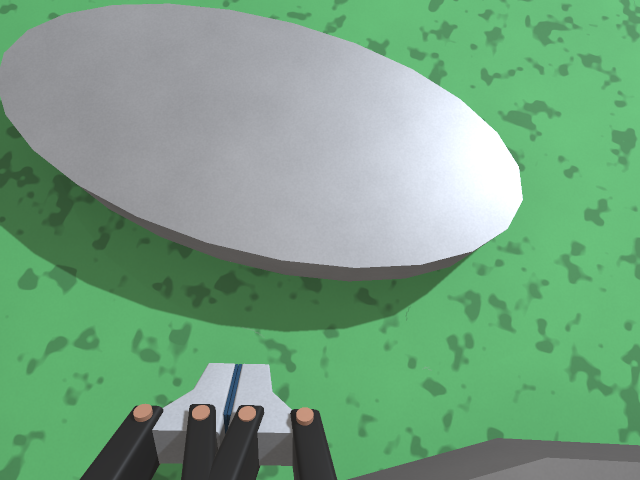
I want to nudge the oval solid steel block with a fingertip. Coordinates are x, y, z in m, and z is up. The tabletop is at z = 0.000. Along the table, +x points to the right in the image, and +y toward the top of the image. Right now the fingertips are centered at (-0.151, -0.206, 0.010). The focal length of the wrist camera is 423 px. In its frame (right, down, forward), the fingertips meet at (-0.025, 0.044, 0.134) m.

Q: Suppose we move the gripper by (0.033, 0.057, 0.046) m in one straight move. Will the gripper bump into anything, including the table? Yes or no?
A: No

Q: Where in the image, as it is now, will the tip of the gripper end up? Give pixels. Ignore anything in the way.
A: (356, 146)

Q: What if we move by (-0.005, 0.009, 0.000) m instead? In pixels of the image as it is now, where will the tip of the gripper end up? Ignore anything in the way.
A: (227, 349)
